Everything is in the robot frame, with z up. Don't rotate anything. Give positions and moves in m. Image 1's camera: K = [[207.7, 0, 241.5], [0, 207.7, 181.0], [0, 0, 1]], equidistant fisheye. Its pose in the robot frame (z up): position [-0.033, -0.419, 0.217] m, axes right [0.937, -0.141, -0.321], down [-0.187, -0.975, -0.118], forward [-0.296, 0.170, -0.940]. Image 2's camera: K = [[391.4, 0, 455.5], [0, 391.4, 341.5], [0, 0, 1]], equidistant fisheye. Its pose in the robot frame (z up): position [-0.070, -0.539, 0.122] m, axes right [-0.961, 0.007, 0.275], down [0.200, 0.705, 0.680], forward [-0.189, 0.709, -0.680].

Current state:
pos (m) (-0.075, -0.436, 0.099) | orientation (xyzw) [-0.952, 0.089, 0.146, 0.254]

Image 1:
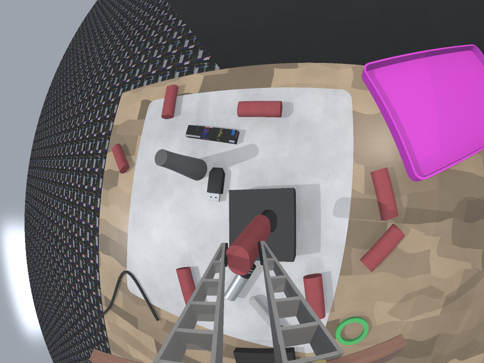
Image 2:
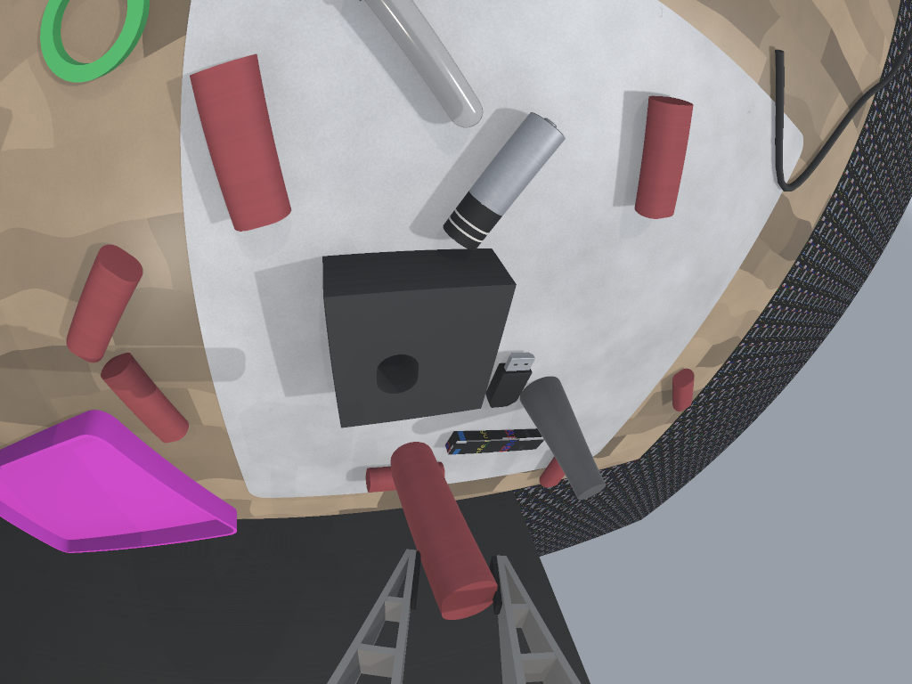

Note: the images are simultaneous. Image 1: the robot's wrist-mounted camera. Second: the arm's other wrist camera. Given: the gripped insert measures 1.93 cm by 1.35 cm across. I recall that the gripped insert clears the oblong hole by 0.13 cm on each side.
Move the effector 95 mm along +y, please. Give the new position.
(-0.075, -0.341, 0.099)
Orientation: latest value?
[-0.952, 0.089, 0.146, 0.254]
